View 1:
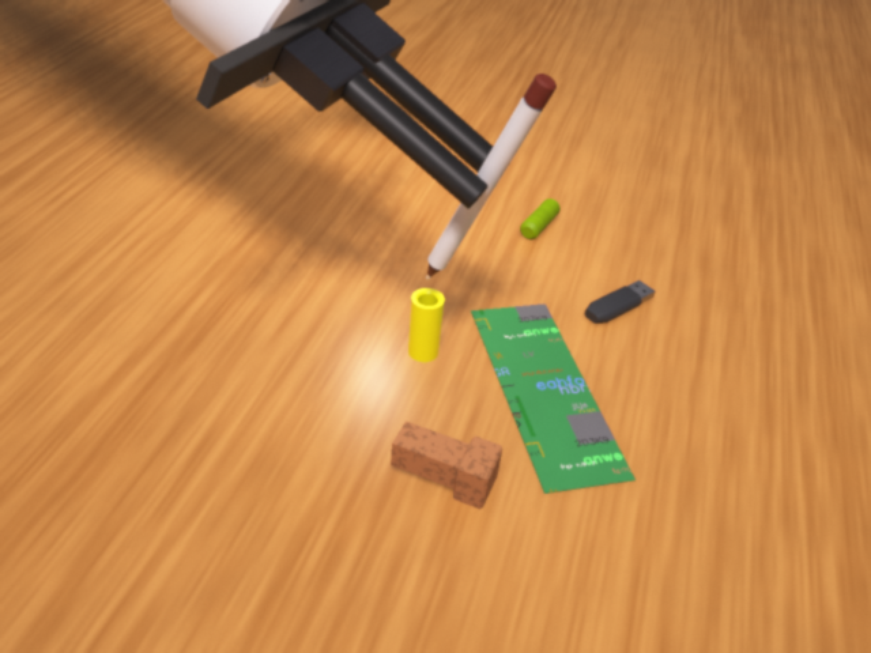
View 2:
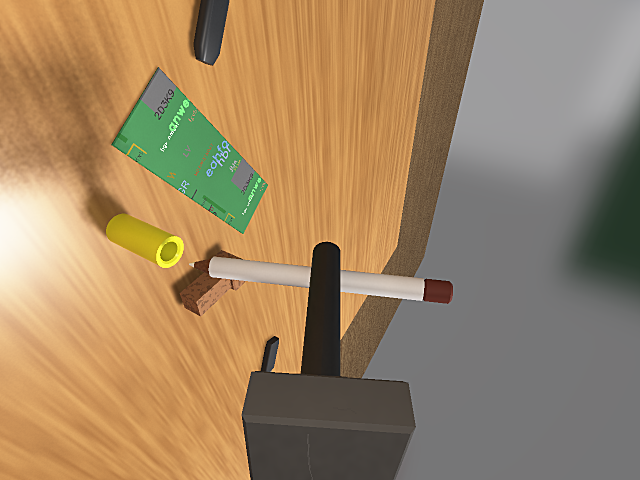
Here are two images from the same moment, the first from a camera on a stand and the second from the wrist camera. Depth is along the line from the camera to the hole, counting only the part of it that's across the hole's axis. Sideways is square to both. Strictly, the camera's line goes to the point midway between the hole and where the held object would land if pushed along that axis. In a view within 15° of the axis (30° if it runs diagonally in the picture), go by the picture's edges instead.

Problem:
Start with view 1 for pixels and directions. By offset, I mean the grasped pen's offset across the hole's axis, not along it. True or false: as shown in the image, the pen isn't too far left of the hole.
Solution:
False
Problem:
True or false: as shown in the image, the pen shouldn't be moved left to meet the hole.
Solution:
True
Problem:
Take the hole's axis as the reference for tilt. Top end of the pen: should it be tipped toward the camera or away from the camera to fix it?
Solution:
away
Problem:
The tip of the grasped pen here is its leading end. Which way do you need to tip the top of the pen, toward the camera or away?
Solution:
away
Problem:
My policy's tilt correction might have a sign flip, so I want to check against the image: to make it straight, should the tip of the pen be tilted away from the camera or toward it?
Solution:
The tip should be tilted toward the camera.
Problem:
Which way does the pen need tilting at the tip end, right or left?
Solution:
Right
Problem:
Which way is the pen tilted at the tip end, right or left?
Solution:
Left
